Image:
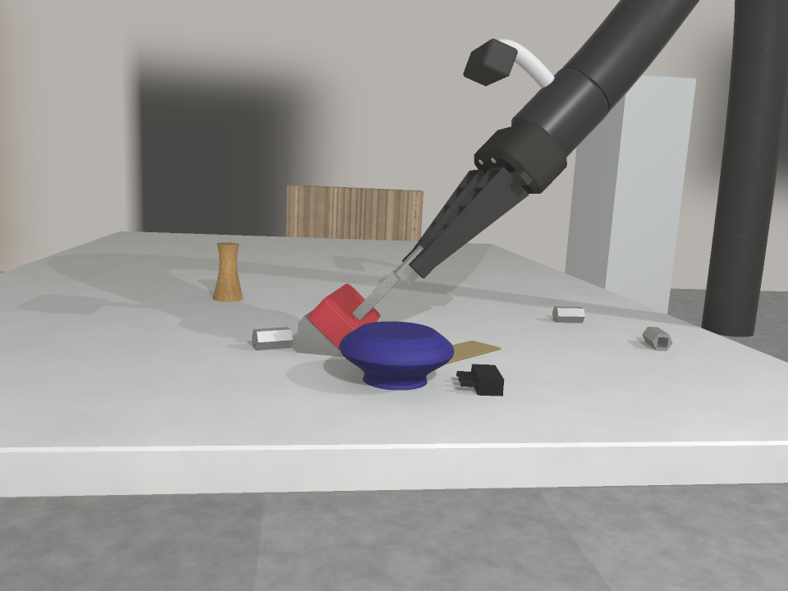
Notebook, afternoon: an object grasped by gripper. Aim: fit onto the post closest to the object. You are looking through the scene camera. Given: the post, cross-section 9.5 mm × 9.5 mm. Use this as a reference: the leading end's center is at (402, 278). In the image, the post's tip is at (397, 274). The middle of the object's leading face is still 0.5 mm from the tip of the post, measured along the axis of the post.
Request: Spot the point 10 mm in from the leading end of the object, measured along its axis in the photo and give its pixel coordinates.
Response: (410, 270)
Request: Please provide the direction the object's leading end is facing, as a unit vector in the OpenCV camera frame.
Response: [-0.68, 0.70, 0.24]
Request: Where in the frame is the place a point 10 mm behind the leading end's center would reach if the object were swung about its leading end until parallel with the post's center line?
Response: (410, 270)
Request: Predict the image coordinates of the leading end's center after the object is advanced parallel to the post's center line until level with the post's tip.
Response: (401, 278)
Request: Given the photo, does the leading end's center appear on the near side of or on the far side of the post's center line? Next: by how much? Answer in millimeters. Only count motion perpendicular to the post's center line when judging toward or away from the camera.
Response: Unclear from this view: somewhere between 6.0 mm to the near side and 11.0 mm to the far side. I'd look again from closer, or from another side.
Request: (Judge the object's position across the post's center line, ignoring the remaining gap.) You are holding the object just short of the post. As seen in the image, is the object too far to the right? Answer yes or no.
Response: Yes
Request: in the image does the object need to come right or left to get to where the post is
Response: left
